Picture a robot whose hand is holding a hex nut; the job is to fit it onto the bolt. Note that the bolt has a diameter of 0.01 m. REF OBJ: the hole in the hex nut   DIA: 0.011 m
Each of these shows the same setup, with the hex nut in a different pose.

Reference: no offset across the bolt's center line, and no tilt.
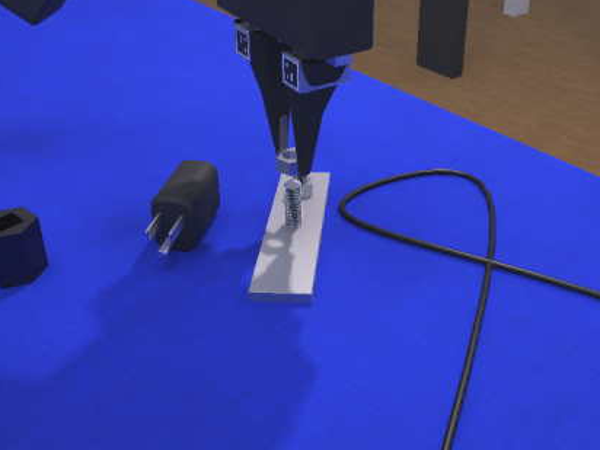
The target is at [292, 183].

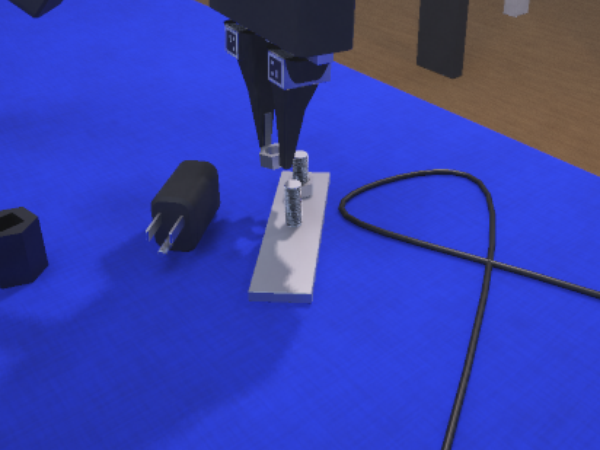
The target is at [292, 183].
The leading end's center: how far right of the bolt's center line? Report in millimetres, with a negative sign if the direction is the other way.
-9.5
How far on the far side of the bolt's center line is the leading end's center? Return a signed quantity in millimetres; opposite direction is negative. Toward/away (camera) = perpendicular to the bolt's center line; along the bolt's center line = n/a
21.6
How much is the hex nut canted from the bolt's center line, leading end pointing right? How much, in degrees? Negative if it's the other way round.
4

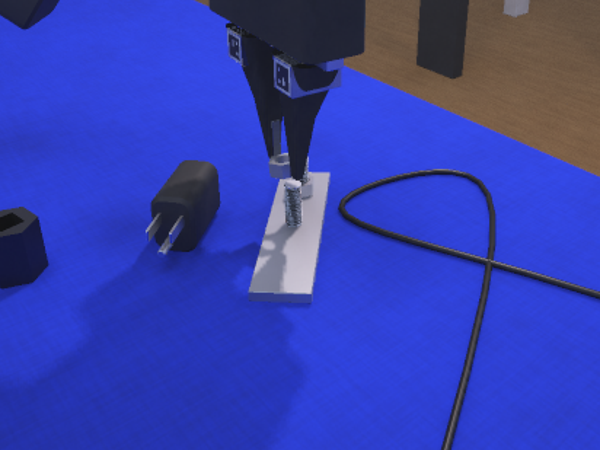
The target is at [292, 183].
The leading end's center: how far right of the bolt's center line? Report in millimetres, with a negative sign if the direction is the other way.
-3.7
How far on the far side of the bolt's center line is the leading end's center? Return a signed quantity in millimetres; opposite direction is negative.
-2.3
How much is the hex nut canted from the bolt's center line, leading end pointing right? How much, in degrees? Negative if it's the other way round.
6

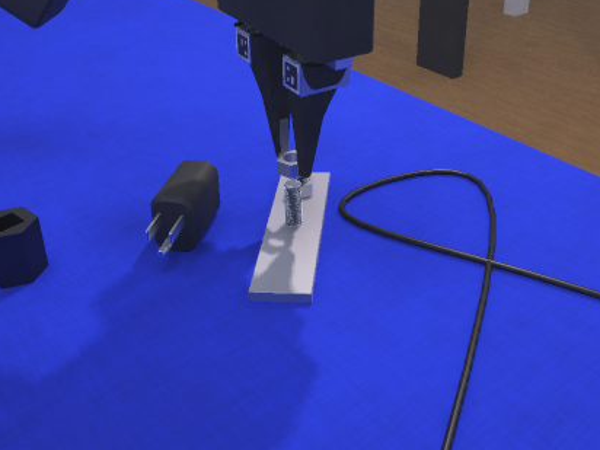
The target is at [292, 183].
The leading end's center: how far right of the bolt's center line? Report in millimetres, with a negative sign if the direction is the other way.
0.2
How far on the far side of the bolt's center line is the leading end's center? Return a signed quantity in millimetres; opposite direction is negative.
0.1
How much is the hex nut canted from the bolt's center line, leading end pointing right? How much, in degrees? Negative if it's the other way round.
0

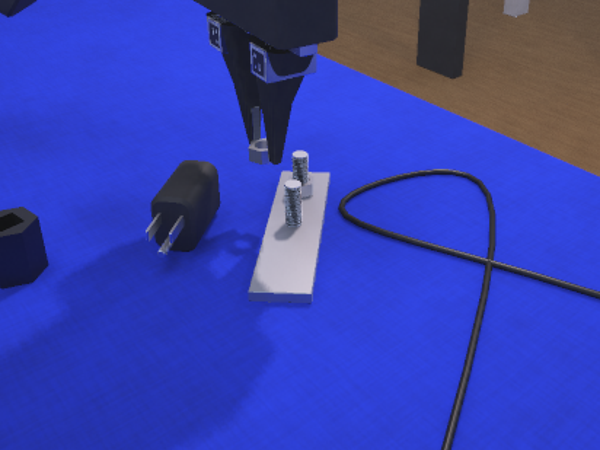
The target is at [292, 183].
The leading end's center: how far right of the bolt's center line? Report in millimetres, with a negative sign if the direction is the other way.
-15.4
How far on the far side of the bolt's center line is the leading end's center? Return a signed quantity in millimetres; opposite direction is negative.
12.6
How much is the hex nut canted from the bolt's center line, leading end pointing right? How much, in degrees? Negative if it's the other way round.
1

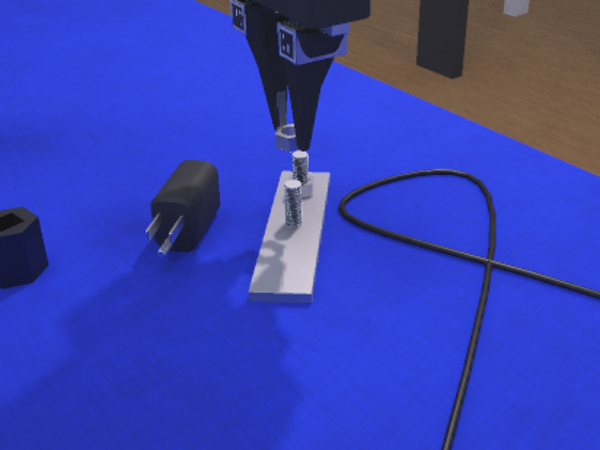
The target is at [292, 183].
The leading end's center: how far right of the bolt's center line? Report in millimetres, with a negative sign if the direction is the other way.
-0.3
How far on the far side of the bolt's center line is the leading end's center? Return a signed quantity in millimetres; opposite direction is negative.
-0.2
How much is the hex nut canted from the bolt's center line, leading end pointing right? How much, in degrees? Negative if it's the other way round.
0
